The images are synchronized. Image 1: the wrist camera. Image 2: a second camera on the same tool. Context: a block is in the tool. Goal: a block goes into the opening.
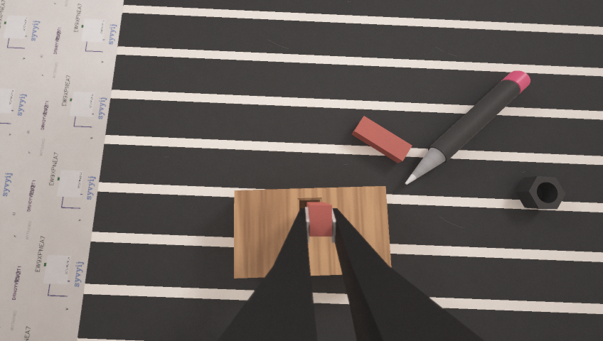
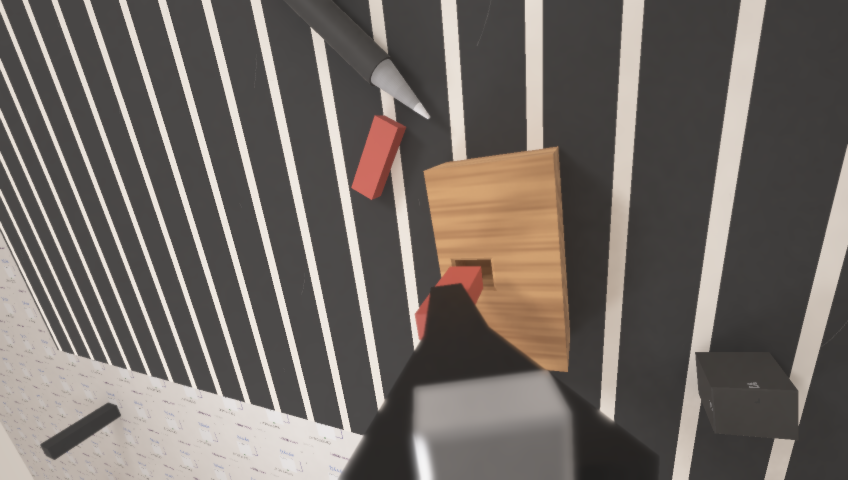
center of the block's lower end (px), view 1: (315, 213)
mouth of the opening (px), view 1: (310, 213)
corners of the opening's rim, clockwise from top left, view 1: (299, 200), (320, 199), (321, 227), (300, 227)
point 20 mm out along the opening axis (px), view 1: (311, 214)
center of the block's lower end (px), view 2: (466, 277)
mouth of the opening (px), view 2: (473, 274)
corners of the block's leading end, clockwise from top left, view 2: (449, 266), (481, 266), (483, 288), (452, 287)
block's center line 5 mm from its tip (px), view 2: (463, 281)
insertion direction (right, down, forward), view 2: [0.38, -0.32, 0.87]
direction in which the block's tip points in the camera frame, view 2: [0.34, -0.33, 0.88]
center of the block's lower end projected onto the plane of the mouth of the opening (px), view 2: (472, 268)
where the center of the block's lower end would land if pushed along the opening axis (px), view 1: (314, 213)
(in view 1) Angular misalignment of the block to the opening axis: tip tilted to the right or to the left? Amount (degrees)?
0°
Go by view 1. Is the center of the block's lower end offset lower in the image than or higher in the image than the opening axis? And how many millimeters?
0 mm
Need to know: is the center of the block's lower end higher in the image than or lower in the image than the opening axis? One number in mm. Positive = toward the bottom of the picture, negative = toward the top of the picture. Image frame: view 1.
0
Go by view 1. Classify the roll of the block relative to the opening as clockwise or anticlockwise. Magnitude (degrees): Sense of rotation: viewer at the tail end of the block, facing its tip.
clockwise, 2°
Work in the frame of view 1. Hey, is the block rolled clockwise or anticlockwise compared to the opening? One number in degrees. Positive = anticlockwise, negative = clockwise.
-2
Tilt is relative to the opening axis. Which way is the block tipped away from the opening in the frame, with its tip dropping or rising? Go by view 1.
rising
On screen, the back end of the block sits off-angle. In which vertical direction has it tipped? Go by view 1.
Down
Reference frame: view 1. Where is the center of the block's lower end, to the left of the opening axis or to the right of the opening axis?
right
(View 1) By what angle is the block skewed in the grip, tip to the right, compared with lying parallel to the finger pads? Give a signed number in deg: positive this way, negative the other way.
1
